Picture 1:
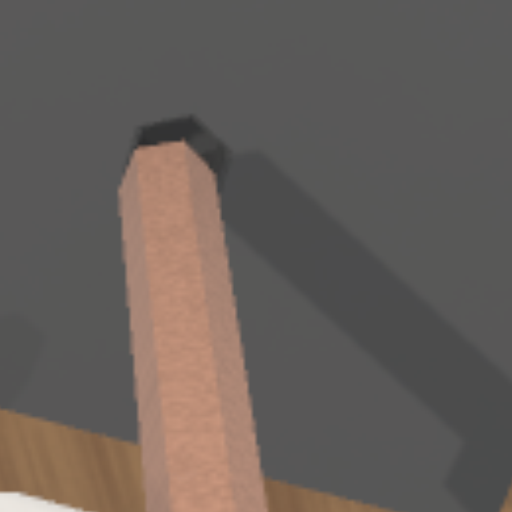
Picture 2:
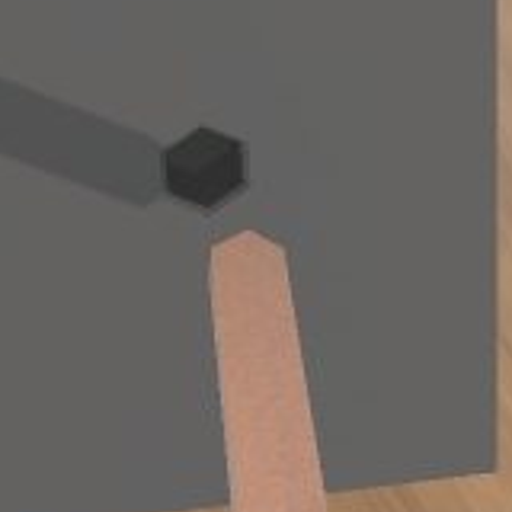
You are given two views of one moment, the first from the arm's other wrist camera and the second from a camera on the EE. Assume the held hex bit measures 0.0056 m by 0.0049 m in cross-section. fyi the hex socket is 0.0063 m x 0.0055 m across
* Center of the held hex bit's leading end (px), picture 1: x=166, y=178
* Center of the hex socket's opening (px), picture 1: x=177, y=164
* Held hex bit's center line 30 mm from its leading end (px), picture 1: x=200, y=464
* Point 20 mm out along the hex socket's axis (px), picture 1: x=163, y=325
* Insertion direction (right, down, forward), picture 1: [0.10, -0.48, 0.87]
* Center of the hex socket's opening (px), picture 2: x=205, y=169
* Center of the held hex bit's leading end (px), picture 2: x=246, y=265
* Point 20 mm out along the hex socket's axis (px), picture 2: x=250, y=293
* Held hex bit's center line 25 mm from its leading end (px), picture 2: x=271, y=458
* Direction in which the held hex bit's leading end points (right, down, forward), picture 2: [0.00, -0.49, 0.87]
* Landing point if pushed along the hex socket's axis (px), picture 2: x=226, y=211
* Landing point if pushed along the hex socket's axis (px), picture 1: x=172, y=112

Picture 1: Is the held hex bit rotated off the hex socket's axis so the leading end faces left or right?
Left

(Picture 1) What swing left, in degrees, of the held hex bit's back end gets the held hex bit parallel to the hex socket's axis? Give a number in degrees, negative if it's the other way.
6

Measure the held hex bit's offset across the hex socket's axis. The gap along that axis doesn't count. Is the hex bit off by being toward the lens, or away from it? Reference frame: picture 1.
Toward the lens, 4 mm.

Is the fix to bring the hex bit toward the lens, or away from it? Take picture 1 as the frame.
Away from the lens, 4 mm.

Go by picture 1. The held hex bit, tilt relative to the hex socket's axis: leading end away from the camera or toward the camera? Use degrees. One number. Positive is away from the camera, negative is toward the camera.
0

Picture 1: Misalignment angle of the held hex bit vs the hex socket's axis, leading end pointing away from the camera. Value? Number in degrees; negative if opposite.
0

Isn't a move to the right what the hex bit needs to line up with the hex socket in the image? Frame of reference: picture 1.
Yes

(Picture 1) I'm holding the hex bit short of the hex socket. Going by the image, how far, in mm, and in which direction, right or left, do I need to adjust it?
1 mm, right

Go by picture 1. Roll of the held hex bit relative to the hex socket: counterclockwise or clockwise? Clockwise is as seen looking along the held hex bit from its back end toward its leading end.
Clockwise

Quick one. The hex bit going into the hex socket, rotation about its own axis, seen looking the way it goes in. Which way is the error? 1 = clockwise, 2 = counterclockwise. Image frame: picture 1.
1
